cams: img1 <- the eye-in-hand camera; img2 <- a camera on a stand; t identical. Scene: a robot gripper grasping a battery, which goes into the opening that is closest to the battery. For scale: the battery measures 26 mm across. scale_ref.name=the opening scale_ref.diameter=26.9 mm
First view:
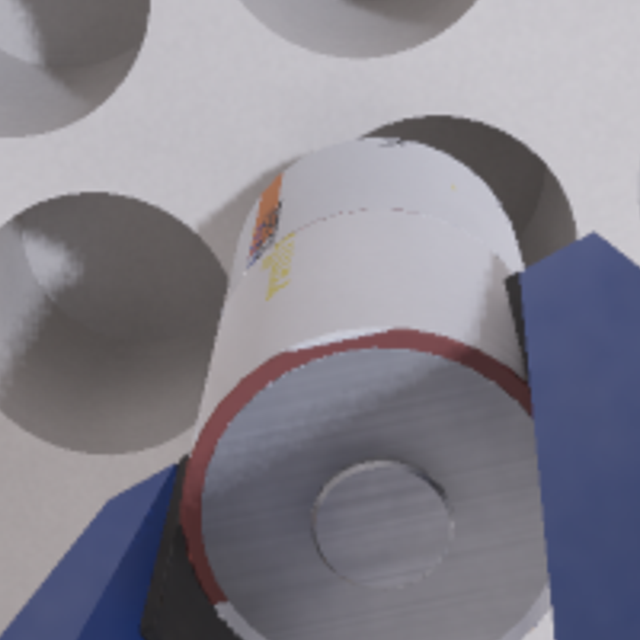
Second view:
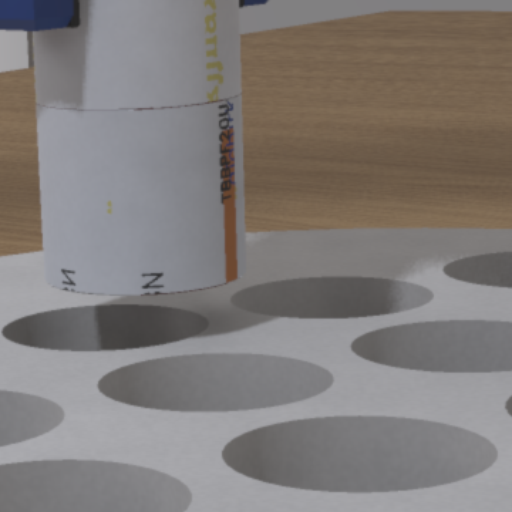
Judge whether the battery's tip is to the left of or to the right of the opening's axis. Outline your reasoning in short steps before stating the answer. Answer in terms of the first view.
Tip at (377, 276), opening at (435, 255)
Gap along the axis ≈ 6.2 mm
Pushed straight in, it lands at (376, 255)
Its miss has a component of 58.6 px to the left
Scale that way ≈ 10.62 px/mm
Offset = 58.6 / 10.62 = 5.5 mm
So: left
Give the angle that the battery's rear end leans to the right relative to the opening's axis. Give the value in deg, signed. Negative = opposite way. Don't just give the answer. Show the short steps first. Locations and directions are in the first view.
Tip at (377, 276)
50 mm back along its center line: (382, 519)
If it were straight, that would be at (382, 519)
The difference has a component of 0.0 px to the right
At about 15.57 px/mm, that's 0.0 / 15.57 = 0.0 mm
Its rear end leans asin(0.0 / 50) = 0° that way
So: 0
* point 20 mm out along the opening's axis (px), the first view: (444, 327)
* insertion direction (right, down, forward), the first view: [0.02, -0.34, 0.94]
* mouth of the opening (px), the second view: (104, 326)
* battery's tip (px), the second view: (145, 276)
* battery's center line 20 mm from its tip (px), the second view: (139, 122)
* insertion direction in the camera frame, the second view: [0.06, 0.97, 0.22]
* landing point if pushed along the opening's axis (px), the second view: (146, 323)
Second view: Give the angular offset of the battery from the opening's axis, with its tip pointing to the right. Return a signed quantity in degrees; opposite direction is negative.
0
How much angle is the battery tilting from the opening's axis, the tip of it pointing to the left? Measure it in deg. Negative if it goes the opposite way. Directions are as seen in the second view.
0
